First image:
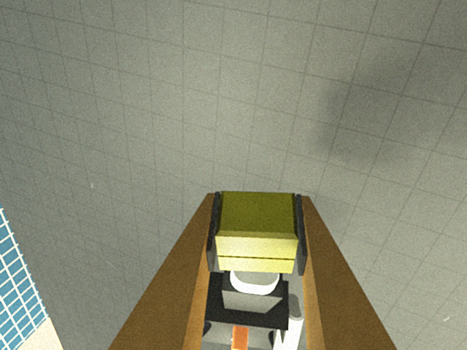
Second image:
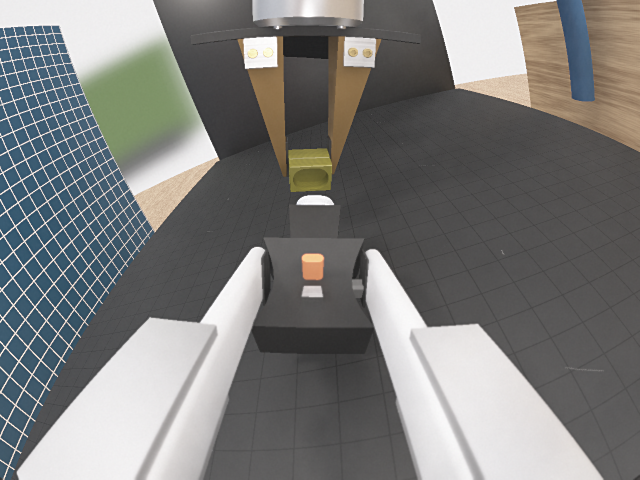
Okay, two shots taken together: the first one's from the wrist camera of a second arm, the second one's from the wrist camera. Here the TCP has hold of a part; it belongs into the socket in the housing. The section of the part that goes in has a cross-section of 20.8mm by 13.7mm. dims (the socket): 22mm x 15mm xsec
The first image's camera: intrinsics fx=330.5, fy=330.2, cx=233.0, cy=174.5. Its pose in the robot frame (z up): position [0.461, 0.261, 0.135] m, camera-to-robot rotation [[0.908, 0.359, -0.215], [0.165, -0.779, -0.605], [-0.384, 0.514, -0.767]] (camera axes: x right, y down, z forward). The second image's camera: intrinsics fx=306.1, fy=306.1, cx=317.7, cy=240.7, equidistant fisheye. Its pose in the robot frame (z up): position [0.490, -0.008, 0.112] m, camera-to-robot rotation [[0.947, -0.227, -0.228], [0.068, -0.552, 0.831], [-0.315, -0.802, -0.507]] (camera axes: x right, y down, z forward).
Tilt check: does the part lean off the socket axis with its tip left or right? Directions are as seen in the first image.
Right
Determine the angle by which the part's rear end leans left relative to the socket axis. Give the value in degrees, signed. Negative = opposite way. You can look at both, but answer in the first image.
7
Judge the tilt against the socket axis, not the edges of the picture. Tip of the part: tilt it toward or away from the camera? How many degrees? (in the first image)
Away, 3°
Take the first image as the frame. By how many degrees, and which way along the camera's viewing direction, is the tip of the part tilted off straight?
3° toward the camera
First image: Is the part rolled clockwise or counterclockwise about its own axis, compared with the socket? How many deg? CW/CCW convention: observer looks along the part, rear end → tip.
Counterclockwise, 1°
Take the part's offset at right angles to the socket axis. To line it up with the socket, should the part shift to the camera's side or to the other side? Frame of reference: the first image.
the camera's side
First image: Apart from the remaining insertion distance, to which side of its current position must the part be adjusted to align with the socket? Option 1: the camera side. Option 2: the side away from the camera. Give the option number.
1
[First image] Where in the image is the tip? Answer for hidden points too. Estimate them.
[255, 270]
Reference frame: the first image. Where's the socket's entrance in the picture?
[256, 248]
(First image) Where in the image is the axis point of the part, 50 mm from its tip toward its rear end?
[243, 306]
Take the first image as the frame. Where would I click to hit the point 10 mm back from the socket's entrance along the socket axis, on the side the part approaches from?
[255, 261]
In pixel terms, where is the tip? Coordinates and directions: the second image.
[315, 204]
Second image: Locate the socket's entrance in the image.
[310, 179]
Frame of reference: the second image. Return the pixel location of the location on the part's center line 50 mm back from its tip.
[313, 277]
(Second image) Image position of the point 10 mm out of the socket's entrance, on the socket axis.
[312, 188]
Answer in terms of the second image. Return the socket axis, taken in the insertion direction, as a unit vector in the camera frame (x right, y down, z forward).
[-0.12, -0.69, 0.71]
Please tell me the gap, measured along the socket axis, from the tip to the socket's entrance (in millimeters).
23 mm
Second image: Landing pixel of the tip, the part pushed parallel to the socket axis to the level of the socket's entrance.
[311, 182]
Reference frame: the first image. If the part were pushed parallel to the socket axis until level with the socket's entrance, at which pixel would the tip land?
[256, 243]
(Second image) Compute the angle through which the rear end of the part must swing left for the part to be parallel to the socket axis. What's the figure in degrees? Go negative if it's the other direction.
-8
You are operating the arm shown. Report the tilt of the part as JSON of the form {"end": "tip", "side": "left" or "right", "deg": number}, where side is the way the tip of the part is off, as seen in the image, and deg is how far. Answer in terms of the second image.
{"end": "tip", "side": "right", "deg": 8}
